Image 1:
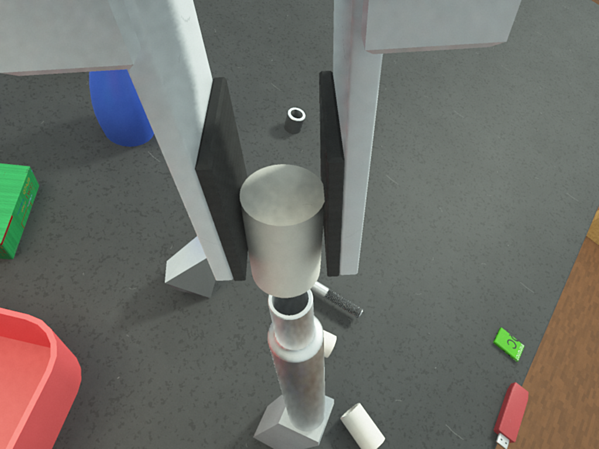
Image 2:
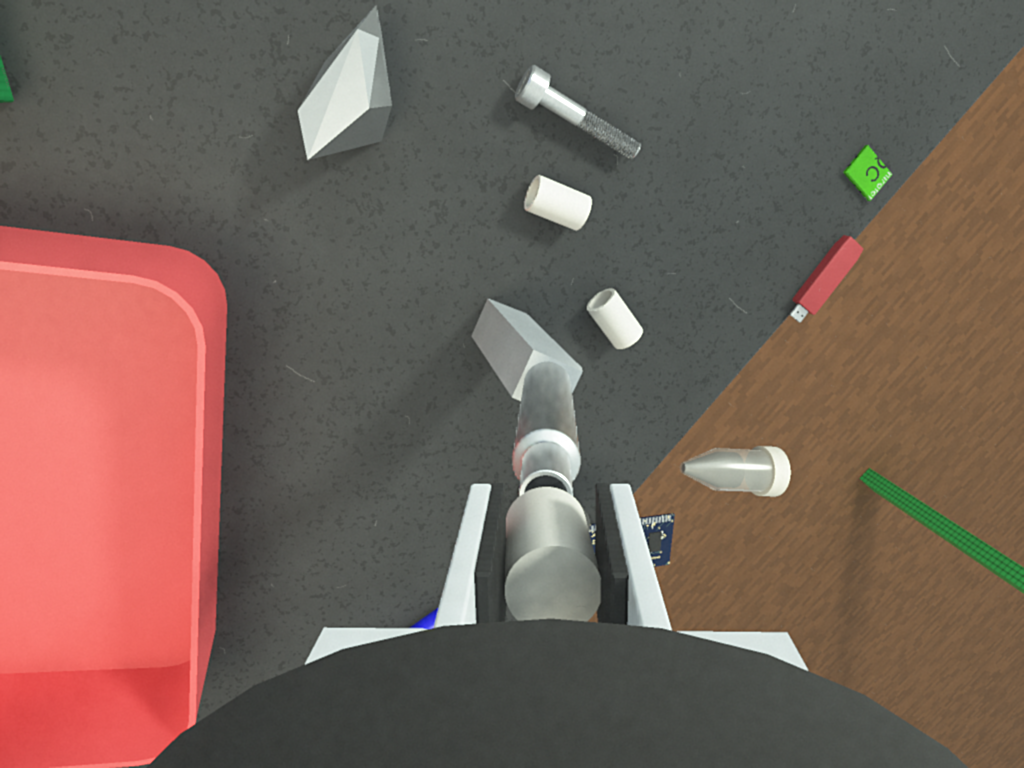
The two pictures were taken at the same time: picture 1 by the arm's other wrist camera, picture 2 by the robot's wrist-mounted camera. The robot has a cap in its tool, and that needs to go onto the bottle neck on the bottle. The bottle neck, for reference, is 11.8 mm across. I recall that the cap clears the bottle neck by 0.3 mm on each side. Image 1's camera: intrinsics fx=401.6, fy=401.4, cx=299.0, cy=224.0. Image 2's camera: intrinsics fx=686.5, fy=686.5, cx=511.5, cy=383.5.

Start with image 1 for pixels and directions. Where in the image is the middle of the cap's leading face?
(285, 268)
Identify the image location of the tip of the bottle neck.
(290, 298)
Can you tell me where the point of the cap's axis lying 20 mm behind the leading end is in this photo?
(283, 211)
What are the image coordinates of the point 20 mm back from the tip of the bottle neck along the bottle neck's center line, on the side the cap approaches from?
(283, 253)
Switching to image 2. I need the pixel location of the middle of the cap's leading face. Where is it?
(545, 524)
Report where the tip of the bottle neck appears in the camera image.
(545, 495)
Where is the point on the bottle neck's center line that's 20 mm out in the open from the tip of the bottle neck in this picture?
(545, 537)
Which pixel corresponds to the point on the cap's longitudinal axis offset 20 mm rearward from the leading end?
(551, 575)
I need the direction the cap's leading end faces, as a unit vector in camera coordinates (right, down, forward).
[-0.01, -0.23, 0.97]
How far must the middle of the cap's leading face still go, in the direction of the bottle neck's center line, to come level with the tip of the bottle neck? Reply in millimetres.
14.1 mm
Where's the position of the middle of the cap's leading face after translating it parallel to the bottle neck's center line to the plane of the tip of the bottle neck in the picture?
(545, 495)
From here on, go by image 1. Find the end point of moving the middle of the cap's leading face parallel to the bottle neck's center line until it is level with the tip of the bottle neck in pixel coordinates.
(290, 298)
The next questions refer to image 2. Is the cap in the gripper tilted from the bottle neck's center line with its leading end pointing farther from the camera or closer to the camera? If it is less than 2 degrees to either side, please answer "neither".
neither
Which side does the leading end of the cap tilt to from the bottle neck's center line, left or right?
Left
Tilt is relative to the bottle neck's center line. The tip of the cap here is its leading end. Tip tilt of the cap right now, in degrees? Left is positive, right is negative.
+3°
